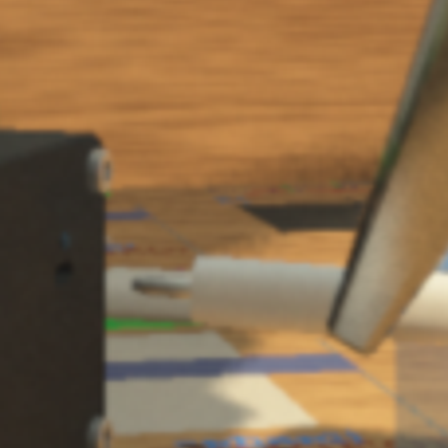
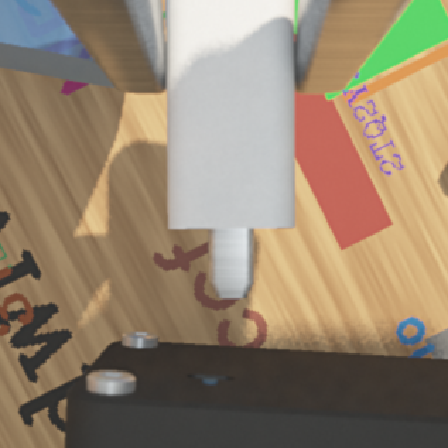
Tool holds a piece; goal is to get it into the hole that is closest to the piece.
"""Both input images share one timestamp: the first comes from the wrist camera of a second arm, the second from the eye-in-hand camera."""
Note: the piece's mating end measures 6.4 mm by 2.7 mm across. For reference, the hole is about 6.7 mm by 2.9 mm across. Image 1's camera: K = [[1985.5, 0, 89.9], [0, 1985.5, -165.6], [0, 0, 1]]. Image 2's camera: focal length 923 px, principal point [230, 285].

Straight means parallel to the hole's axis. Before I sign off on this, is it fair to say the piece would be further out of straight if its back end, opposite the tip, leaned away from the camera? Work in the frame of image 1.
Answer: Yes
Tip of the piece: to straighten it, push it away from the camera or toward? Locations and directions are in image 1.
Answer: Away
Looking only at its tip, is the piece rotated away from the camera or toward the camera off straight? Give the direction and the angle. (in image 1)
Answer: Toward the camera, 4.1°
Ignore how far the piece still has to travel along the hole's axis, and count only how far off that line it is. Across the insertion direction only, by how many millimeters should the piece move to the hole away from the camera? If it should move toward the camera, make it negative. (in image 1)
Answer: +2 mm
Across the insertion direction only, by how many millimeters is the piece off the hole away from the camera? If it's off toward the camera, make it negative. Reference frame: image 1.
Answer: -2 mm
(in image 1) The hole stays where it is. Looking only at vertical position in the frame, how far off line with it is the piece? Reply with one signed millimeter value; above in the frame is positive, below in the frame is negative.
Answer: -1 mm
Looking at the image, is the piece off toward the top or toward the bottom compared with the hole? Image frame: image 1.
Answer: It's off toward the bottom of the image.
